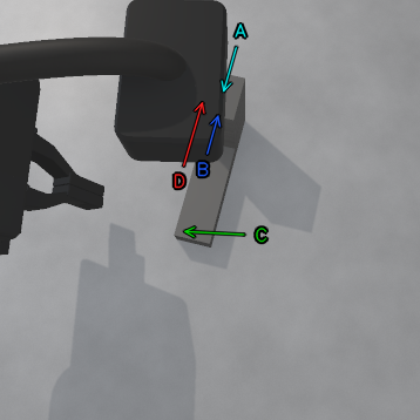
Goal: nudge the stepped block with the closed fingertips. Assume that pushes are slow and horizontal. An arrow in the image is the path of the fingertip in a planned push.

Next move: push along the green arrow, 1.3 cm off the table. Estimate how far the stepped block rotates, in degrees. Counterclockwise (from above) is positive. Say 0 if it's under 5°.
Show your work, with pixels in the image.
The push goes from (244, 234) to (185, 231).
In the image, it goes mostly left.
The center of mass is at (216, 145). Projected to the push's height, it's at (216, 150).
The push's line passes below the center of mass.
Pushing left, below the center of mass, turns it clockwise.
Answer: -23
